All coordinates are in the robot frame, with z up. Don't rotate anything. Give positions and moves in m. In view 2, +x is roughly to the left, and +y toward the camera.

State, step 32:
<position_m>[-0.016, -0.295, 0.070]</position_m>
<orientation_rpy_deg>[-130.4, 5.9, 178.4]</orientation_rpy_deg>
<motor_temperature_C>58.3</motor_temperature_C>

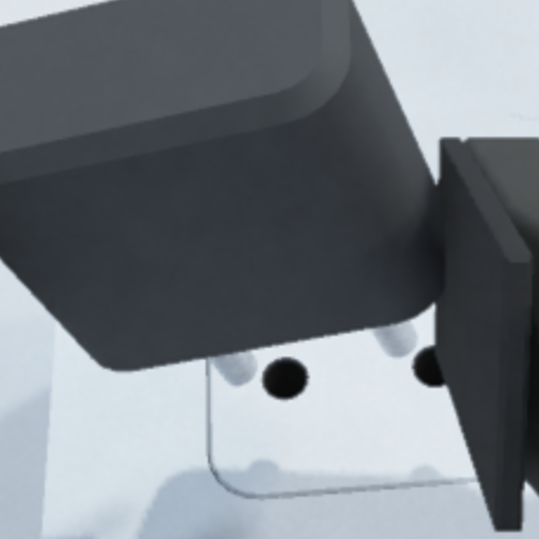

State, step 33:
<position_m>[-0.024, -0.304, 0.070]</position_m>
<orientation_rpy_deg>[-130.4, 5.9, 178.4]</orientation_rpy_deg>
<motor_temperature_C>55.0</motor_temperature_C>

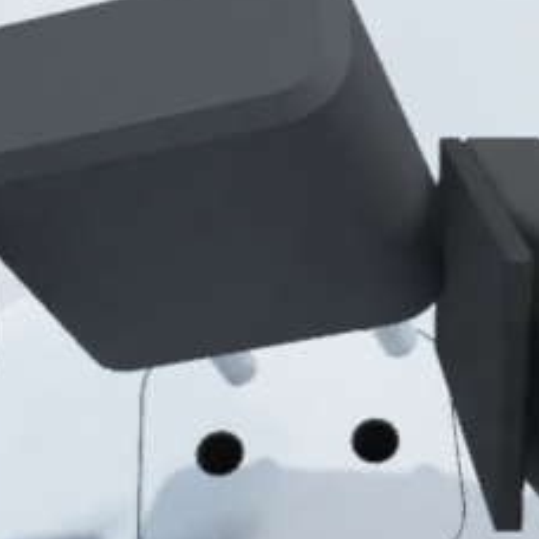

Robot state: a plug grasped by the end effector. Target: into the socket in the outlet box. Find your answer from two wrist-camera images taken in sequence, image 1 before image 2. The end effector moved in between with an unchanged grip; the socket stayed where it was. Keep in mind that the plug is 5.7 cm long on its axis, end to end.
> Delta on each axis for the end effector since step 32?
[-0.008, -0.009, 0.000]

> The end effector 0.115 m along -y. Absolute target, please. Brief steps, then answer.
Now at [-0.024, -0.304, 0.070]
Move by [0.000, -0.115, 0.000]
x: -0.024 + 0.000 = -0.024
y: -0.304 - 0.115 = -0.419
z: 0.070 + 0.000 = 0.070
Final answer: [-0.024, -0.419, 0.070]

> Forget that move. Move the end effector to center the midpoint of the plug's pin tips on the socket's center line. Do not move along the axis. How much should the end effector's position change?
[0.004, 0.003, 0.000]
